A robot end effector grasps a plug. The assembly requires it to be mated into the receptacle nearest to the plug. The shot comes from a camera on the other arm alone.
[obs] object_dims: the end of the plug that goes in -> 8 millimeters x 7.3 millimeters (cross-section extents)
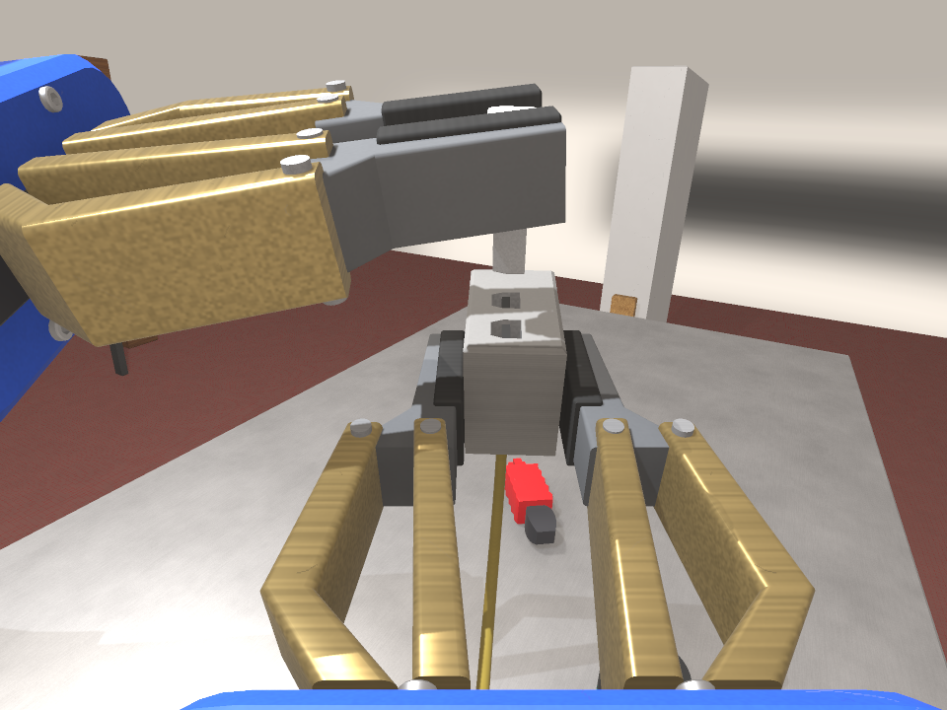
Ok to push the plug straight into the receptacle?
Yes. It's lined up and straight, so slide it straight in.
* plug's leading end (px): (508, 266)
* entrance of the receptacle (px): (506, 328)
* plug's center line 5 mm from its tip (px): (509, 246)
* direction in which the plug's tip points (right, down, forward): [0.00, 0.81, 0.58]
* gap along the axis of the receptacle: 17 mm
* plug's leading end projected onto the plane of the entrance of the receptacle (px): (506, 328)
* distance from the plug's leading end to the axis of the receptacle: 0 mm
